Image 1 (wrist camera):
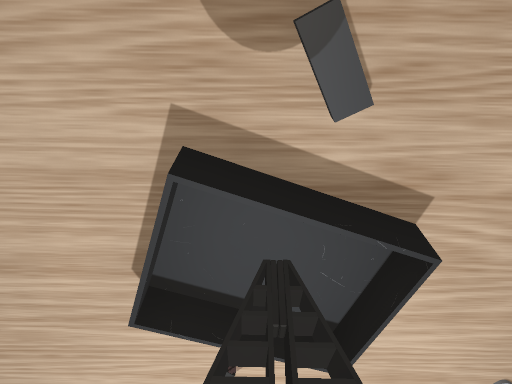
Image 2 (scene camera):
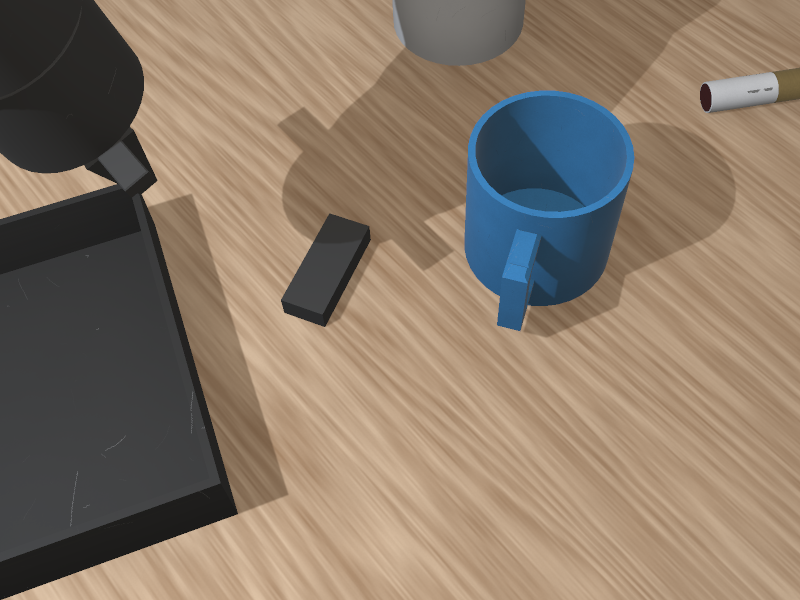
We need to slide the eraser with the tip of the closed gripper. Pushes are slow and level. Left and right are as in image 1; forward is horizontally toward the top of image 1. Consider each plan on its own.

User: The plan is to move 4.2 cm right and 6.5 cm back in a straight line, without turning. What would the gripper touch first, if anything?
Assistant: Nothing

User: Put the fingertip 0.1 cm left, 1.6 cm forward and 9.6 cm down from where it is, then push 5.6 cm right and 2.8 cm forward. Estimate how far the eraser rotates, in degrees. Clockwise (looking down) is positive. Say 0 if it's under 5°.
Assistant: -37
